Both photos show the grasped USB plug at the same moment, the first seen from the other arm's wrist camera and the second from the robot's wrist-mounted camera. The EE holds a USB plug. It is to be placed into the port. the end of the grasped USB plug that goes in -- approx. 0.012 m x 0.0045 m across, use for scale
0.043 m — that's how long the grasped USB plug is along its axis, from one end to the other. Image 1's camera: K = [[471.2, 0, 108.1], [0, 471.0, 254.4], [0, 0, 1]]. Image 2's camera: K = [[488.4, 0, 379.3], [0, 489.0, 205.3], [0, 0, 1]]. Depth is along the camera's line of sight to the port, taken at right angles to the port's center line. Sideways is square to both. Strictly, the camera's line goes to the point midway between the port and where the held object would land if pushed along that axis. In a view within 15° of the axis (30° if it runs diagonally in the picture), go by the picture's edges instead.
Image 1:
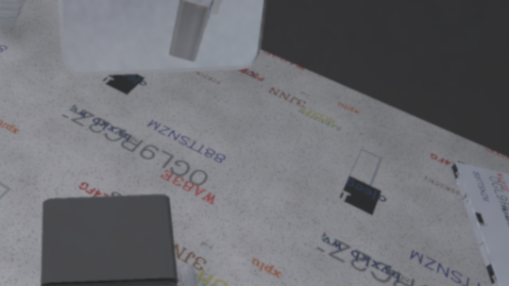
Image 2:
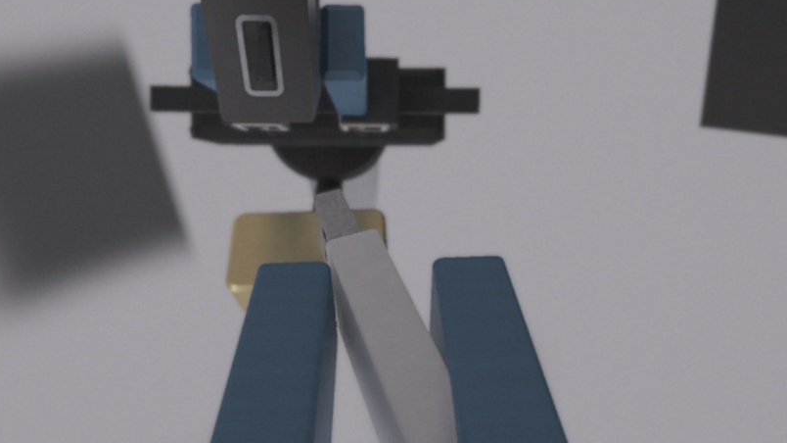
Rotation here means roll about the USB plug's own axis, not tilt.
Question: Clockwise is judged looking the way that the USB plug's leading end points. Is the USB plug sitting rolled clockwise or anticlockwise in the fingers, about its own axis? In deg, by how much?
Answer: 2 degrees clockwise

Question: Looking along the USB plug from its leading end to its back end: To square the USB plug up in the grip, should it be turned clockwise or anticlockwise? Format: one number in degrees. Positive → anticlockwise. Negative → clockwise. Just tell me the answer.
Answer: -2
